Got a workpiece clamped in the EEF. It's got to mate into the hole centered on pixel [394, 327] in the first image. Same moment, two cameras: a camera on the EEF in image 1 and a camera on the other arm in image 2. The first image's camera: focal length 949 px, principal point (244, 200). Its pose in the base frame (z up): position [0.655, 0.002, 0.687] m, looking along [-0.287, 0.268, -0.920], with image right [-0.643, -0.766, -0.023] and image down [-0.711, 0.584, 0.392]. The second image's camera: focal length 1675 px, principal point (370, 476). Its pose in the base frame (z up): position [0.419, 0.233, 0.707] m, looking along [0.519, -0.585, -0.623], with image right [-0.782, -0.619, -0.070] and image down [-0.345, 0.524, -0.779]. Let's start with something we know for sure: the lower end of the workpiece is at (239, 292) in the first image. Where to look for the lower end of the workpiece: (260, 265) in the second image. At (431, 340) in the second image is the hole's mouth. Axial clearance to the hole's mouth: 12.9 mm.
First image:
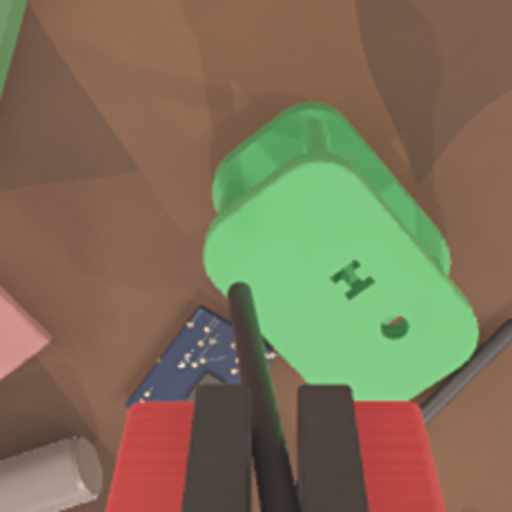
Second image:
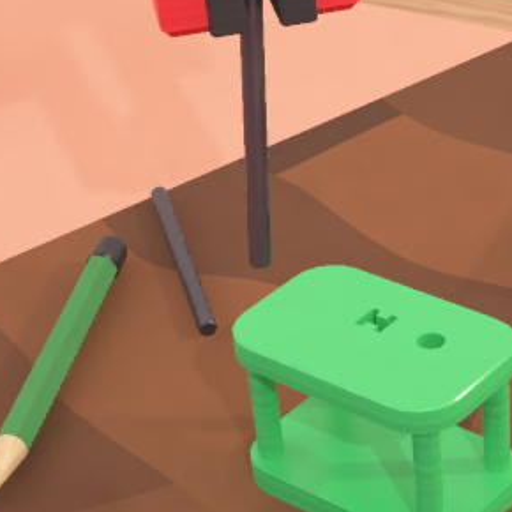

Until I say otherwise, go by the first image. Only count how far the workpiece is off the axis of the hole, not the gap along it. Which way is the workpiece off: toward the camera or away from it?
Toward the camera, 17 mm.
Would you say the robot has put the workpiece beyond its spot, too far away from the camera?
No
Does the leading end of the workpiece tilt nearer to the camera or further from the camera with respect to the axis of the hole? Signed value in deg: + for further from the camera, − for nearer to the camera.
7
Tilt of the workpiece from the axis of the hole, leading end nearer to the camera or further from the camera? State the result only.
further
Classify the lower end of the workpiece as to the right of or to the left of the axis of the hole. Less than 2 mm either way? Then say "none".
left
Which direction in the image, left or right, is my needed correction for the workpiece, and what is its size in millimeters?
Right, 25 mm
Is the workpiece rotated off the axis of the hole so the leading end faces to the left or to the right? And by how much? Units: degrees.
left, 6°
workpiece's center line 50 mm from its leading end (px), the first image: (270, 457)
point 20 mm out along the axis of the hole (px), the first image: (410, 392)
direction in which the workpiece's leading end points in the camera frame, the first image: [-0.07, -0.27, 0.96]
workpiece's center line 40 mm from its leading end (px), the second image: (252, 40)
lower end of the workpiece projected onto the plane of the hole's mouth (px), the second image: (268, 325)
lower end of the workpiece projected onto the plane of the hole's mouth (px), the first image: (241, 256)
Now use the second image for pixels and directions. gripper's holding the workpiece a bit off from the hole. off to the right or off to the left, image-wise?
to the left
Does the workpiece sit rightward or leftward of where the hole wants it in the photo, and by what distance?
Leftward, 29 mm
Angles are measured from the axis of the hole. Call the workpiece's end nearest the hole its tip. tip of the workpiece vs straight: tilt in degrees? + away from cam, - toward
-8°
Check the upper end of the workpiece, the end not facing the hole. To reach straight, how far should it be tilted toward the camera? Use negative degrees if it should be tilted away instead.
8°
